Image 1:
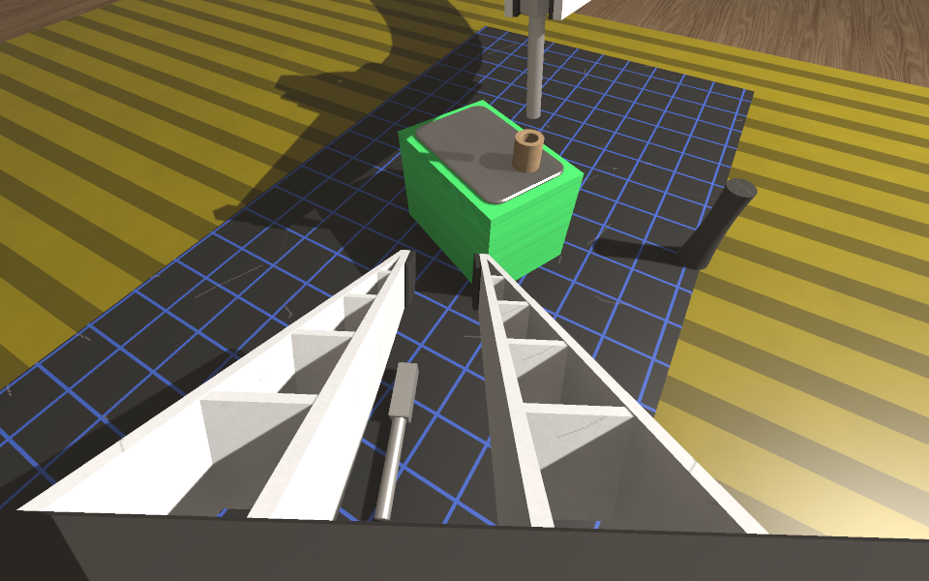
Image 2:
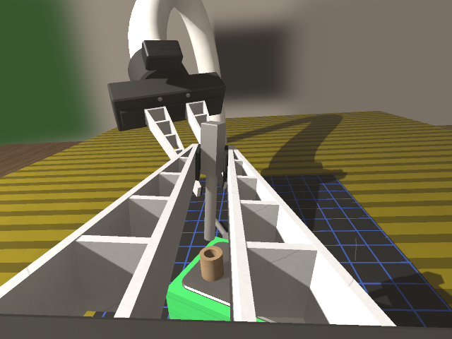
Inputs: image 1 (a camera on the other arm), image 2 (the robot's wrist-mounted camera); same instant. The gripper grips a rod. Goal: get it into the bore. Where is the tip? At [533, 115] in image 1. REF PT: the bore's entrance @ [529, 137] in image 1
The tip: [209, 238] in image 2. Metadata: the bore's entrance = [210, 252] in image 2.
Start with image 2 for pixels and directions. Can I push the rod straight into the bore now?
Not yet. Swing the rod's back end 6.2° left, pivoting on its tip. Then push it straight in.
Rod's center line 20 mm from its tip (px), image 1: [534, 72]
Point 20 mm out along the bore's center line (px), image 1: [535, 99]
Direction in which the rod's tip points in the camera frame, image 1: [0.09, 0.63, 0.77]
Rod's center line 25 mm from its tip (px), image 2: [210, 202]
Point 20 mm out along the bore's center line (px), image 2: [208, 225]
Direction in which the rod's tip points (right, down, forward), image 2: [-0.05, 0.94, 0.34]
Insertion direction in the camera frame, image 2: [0.06, 0.94, 0.34]
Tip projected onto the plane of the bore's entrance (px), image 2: [210, 253]
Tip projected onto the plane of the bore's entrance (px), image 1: [530, 137]
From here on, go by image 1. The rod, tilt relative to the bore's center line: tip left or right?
Right
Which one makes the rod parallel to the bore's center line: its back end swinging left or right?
Right
